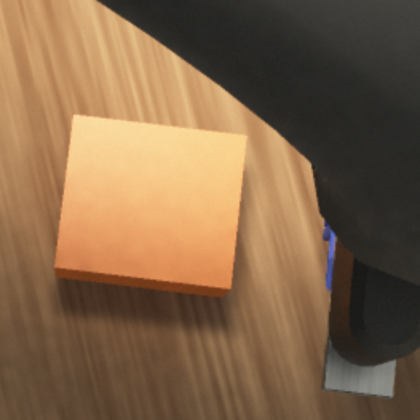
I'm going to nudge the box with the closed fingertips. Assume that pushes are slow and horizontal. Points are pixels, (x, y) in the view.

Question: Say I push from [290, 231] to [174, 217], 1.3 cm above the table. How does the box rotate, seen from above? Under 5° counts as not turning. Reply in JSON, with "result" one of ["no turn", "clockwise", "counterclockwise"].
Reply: {"result": "no turn"}
